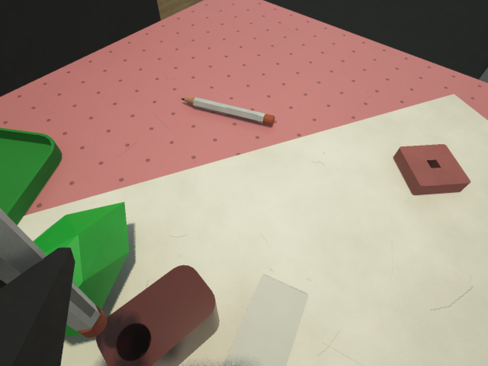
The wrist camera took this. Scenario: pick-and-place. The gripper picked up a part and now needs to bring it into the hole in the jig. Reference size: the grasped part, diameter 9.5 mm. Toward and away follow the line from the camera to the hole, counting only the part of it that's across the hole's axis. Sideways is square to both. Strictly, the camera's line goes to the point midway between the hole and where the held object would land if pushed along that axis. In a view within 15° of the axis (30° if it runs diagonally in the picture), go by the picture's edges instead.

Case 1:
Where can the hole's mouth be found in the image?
(133,341)

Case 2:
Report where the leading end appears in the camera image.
(94,324)

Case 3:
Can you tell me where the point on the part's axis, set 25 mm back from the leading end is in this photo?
(68,302)

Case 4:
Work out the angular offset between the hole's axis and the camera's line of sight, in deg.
19°

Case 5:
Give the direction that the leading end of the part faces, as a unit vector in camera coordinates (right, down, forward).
[-0.08, 0.62, 0.78]

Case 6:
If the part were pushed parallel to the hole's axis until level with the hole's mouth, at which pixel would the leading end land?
(120,337)

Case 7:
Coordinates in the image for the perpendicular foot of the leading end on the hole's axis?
(110,328)

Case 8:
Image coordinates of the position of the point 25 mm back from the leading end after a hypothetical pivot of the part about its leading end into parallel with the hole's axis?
(62,307)

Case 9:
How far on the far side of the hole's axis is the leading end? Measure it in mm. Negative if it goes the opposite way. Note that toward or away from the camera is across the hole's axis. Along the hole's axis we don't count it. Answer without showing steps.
6.4

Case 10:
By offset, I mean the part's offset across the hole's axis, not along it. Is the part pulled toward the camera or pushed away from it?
pushed

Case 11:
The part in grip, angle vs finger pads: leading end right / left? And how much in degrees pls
Left, 6°

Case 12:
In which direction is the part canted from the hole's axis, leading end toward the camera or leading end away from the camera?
Away

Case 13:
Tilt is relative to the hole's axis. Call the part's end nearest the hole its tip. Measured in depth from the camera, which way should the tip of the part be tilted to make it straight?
Toward the camera

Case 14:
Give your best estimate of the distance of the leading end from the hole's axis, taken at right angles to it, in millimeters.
6.5 mm
